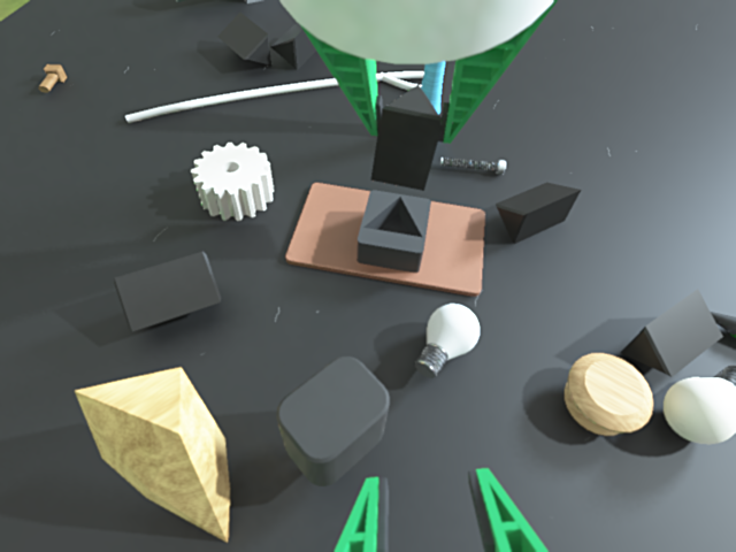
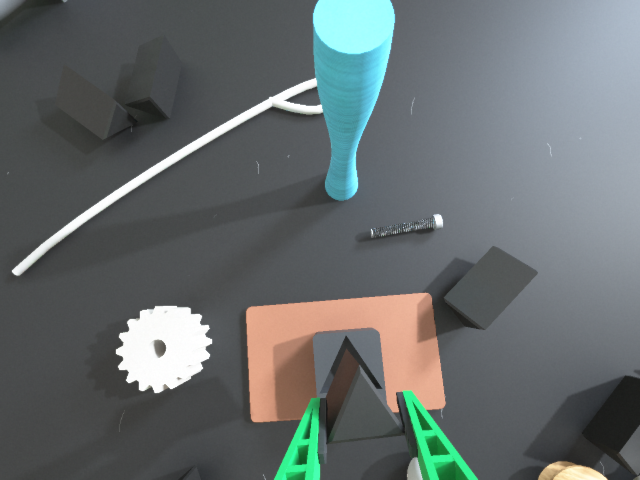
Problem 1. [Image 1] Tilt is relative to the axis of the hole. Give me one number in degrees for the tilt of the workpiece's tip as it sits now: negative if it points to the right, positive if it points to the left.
+4°

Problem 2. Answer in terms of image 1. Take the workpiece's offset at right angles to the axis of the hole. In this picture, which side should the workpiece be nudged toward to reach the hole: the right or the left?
It should be nudged toward the right.

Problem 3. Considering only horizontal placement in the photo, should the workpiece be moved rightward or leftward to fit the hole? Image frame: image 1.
It should be moved rightward.
